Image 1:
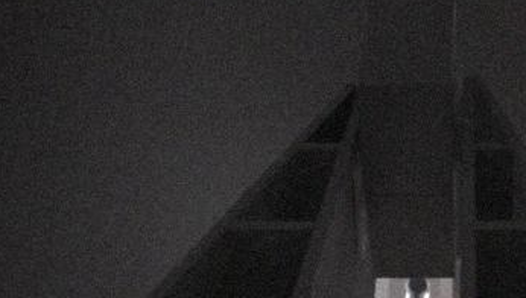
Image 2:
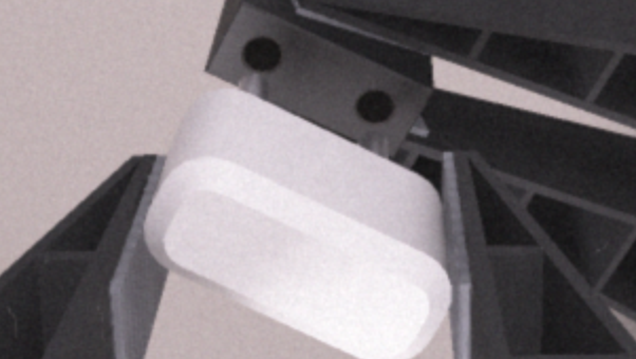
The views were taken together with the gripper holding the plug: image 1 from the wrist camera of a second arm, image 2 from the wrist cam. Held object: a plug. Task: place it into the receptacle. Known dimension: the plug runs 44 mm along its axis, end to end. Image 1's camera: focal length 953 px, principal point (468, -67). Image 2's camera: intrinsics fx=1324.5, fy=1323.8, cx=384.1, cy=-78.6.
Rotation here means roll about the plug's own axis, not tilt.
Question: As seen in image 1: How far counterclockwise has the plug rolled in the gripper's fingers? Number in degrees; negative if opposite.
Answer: 28
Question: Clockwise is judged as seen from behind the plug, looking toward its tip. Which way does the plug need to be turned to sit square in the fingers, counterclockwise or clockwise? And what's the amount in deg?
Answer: 28° counterclockwise
